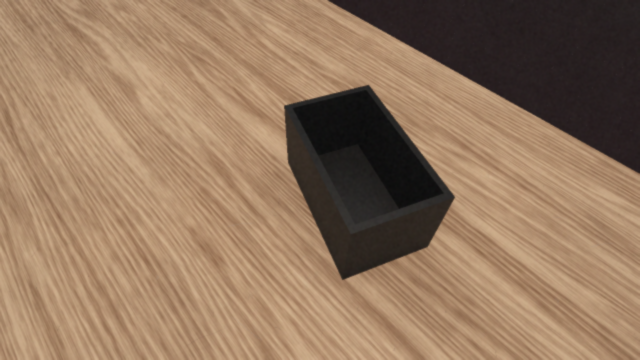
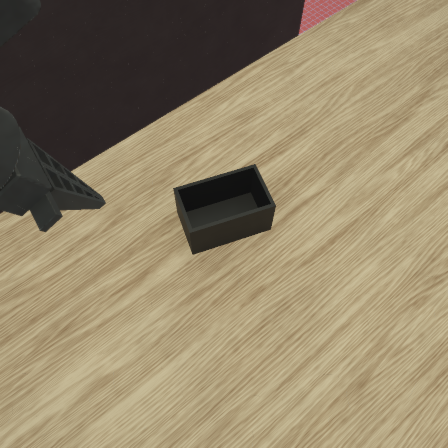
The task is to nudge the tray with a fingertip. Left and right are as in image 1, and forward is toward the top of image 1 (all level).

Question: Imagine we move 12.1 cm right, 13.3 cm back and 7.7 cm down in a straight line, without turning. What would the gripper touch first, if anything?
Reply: Nothing
